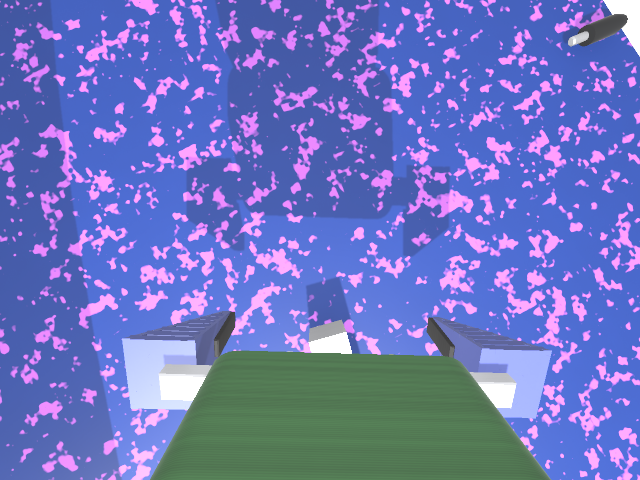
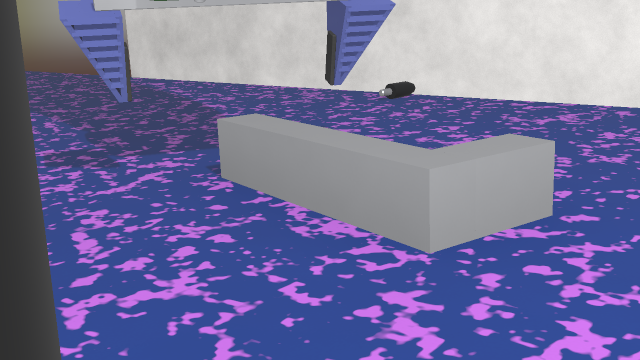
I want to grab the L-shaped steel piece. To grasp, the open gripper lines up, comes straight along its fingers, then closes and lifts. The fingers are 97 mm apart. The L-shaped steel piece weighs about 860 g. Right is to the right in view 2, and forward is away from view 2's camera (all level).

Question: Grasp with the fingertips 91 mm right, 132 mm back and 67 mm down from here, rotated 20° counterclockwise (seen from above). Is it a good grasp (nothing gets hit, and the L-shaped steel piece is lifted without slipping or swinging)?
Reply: No
